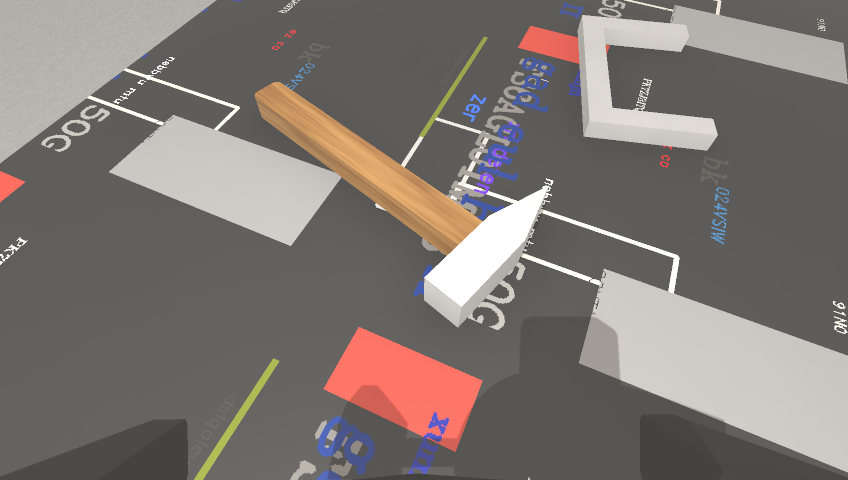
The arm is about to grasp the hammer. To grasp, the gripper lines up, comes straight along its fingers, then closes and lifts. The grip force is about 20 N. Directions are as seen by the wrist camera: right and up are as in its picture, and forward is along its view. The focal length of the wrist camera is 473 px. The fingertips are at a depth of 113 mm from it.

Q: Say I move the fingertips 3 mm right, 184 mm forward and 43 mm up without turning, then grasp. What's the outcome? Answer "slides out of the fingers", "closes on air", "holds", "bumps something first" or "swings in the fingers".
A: bumps something first
